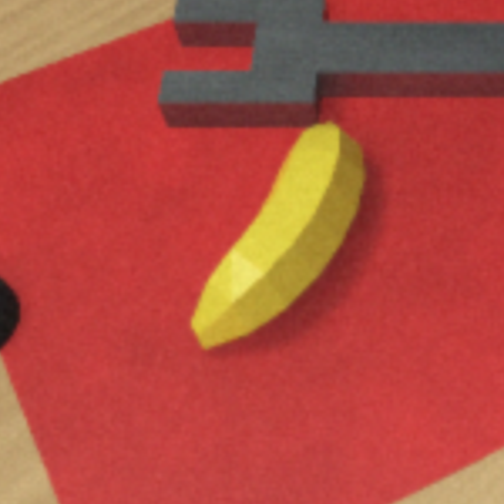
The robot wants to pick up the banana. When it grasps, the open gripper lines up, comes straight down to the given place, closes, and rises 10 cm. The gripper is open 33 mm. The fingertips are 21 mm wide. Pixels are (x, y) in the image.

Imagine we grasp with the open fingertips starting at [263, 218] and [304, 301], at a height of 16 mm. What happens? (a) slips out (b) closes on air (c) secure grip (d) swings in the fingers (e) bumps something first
e
